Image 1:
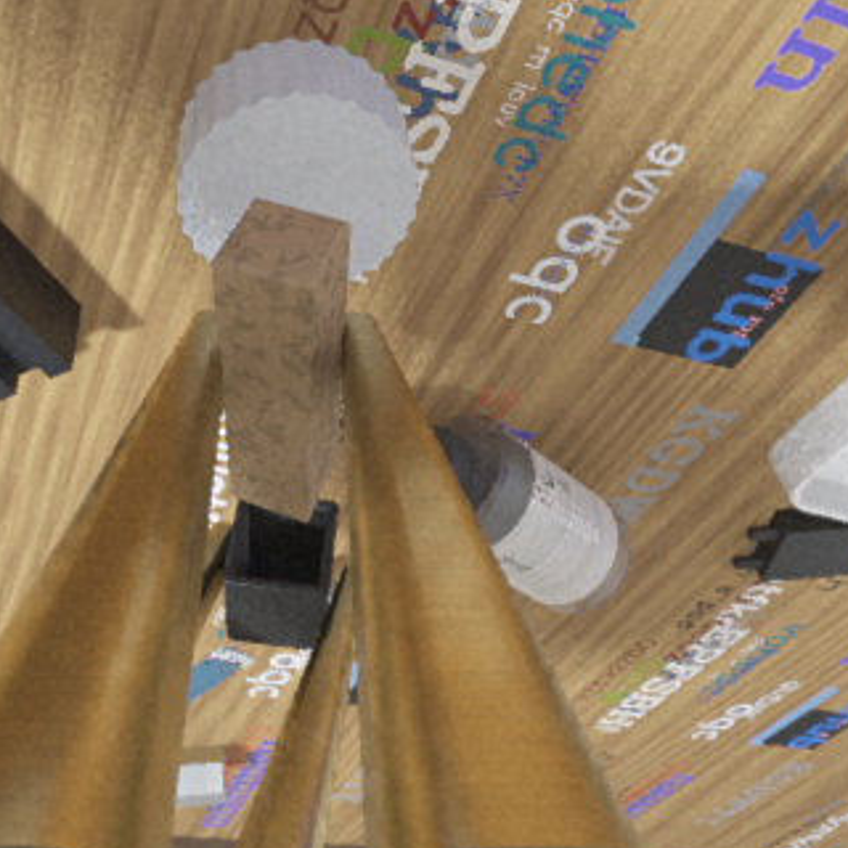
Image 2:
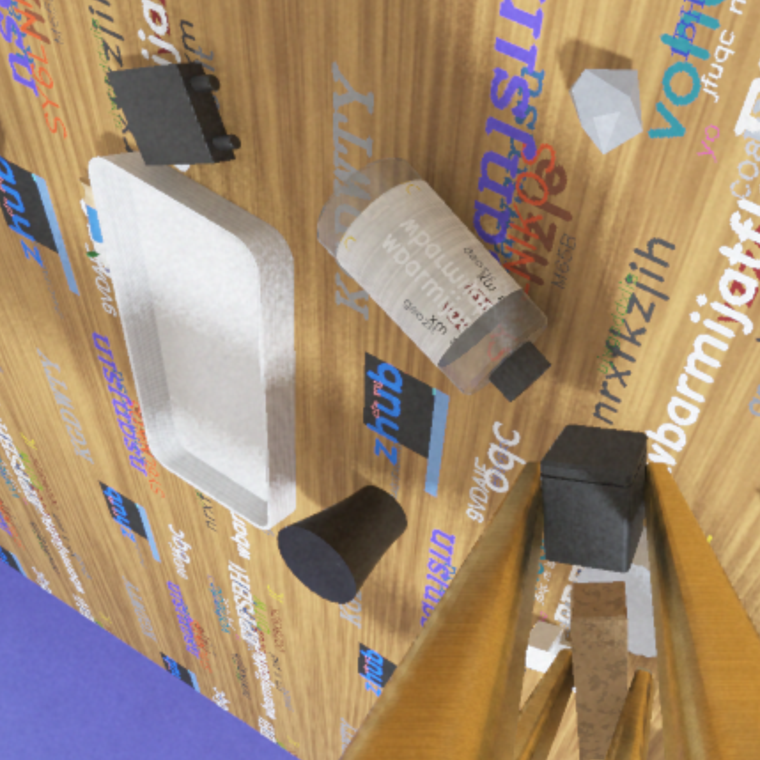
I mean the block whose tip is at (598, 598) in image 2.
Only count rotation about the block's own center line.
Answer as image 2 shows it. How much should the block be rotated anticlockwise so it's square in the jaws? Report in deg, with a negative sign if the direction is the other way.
-22

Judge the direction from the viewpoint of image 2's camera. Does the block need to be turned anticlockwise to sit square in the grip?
no
